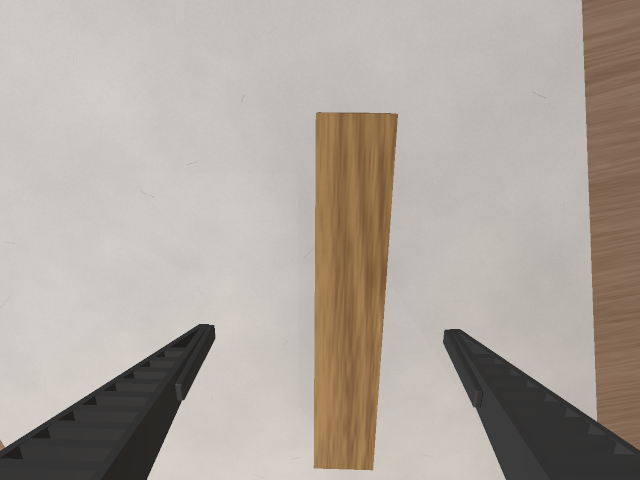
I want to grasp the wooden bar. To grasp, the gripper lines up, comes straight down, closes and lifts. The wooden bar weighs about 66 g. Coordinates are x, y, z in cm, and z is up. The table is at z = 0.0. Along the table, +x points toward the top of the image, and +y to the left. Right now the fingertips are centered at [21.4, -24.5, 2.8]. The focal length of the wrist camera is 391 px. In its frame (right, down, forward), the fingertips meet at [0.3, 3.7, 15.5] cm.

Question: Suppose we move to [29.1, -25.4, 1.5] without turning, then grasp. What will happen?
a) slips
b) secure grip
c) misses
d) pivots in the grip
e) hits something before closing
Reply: b

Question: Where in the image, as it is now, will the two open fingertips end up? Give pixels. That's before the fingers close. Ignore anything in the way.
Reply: [231, 129] and [480, 131]

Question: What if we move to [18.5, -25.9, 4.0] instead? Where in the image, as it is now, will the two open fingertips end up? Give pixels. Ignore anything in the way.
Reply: [249, 411] and [481, 417]

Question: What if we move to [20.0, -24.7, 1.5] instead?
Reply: [231, 343] and [437, 347]
